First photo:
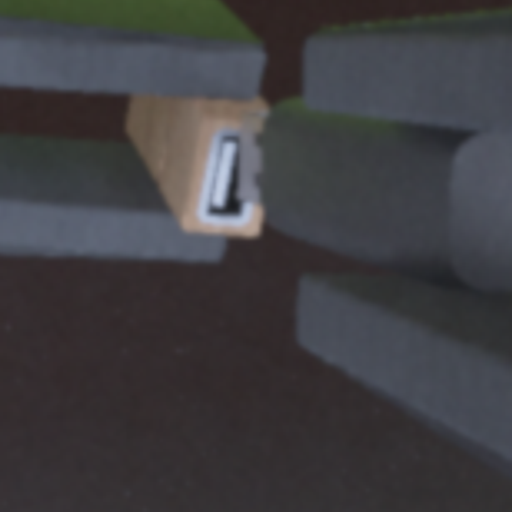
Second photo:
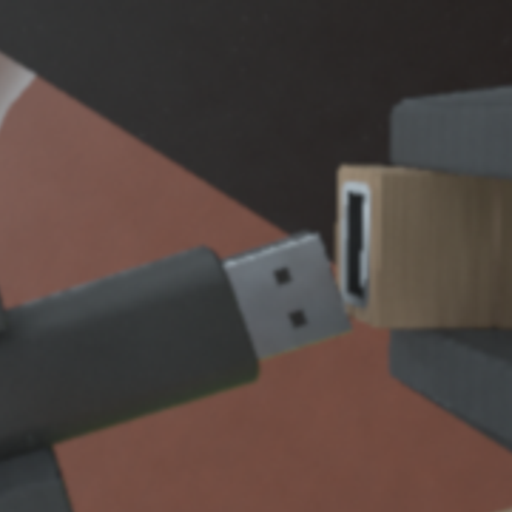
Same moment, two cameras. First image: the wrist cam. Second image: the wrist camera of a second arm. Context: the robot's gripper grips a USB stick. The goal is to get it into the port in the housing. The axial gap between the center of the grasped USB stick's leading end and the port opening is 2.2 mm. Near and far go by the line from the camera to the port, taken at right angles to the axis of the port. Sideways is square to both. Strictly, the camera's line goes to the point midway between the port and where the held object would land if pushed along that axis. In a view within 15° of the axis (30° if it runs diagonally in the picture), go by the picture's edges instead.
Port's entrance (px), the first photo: [231, 177]
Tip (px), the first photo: [255, 155]
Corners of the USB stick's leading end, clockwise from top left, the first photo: [239, 111], [273, 112], [271, 200], [237, 199]
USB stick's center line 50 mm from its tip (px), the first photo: [494, 211]
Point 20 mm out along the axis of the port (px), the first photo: [283, 249]
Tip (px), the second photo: [330, 279]
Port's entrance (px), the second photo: [355, 244]
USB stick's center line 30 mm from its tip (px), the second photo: [90, 356]
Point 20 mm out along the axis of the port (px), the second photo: [185, 242]
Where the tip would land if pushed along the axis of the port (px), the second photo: [349, 279]
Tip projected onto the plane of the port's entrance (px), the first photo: [250, 149]

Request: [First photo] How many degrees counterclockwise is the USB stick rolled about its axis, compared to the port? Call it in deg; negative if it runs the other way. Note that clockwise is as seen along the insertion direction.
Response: 2

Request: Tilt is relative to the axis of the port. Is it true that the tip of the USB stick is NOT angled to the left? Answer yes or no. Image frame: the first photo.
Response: no

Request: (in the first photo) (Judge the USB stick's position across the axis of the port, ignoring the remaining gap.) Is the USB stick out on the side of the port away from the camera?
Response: No

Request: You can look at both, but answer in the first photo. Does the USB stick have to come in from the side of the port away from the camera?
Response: No

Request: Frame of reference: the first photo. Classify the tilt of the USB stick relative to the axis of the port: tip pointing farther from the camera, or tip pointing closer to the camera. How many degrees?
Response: Farther, 13 deg

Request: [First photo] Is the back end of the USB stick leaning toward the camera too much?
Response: Yes

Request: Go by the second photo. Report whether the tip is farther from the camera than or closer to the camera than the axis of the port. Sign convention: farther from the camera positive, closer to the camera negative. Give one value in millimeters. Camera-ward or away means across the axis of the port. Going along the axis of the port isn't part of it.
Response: 2.2

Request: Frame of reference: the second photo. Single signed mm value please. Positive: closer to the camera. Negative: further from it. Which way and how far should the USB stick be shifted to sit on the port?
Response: 2.2
